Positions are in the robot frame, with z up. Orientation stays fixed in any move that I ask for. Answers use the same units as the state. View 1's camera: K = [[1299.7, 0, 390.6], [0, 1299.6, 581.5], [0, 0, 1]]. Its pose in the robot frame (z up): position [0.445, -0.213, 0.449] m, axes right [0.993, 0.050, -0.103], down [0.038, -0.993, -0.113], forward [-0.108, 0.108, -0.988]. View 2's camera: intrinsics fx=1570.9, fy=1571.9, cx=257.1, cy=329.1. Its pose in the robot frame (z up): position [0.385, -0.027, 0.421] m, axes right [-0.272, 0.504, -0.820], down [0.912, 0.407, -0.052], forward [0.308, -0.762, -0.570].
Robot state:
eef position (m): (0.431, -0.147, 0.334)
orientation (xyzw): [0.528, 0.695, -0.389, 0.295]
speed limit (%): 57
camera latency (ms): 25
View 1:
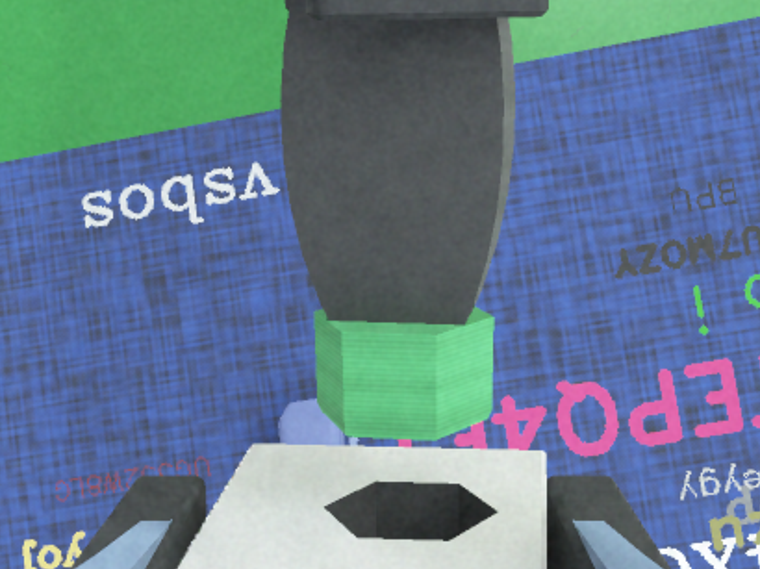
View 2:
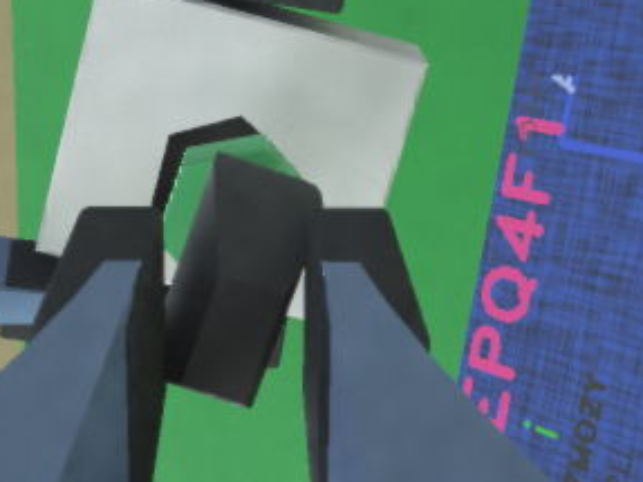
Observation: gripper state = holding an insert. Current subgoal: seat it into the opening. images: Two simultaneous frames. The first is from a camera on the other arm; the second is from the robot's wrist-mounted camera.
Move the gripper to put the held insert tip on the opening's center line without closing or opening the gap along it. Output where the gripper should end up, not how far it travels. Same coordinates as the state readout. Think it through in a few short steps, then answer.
Now at (0.431, -0.147, 0.334)
Move by (0.001, -0.001, 0.002)
x: 0.431 + 0.001 = 0.432
y: -0.147 - 0.001 = -0.148
z: 0.334 + 0.002 = 0.336
=> (0.432, -0.148, 0.336)

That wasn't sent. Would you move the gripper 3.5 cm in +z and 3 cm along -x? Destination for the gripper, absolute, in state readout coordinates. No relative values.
(0.401, -0.147, 0.369)
